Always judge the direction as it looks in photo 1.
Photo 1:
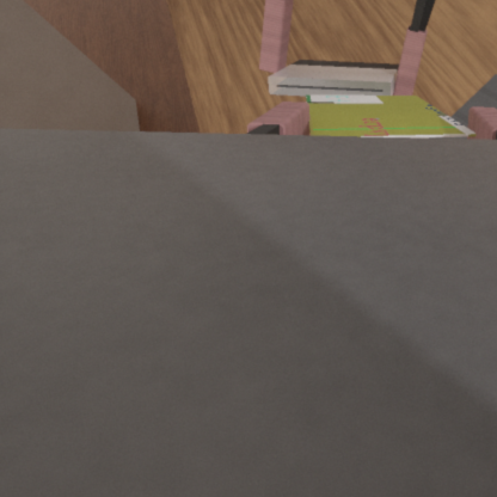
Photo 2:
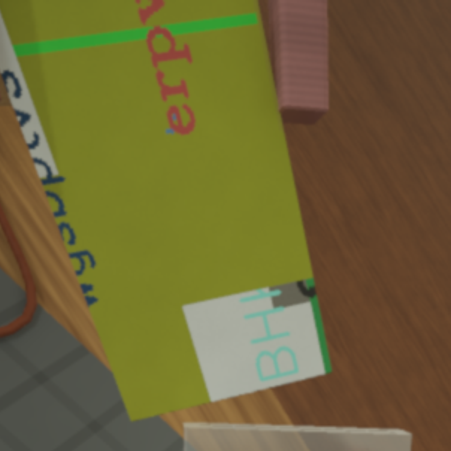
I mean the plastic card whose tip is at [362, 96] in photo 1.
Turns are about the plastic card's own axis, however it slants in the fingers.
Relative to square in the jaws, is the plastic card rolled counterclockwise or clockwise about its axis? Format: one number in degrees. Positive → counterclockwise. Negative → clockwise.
0
